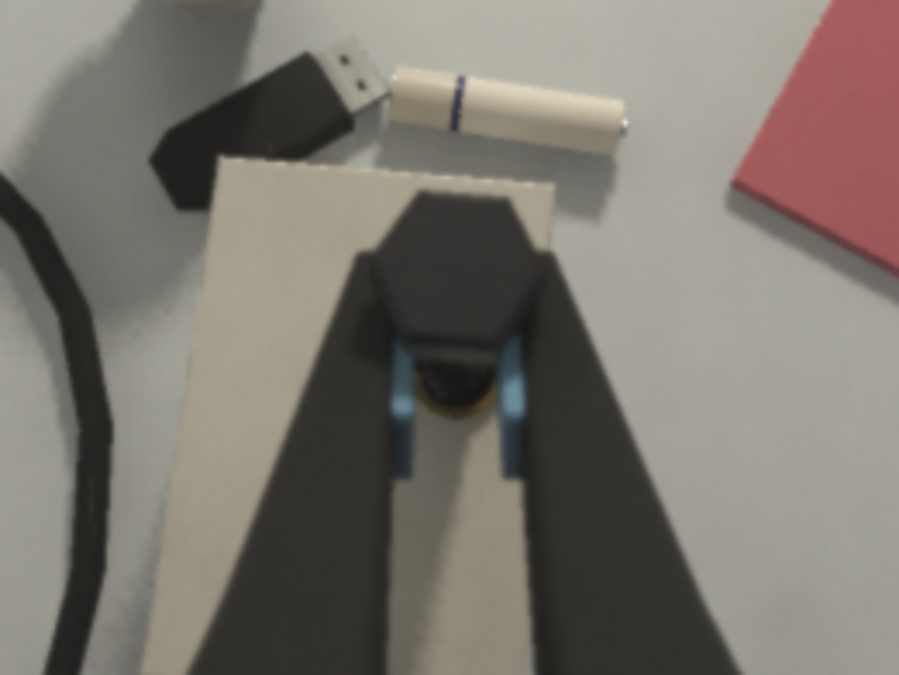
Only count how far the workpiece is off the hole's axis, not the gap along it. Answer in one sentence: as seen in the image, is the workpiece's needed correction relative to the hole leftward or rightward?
Its needed correction is rightward.
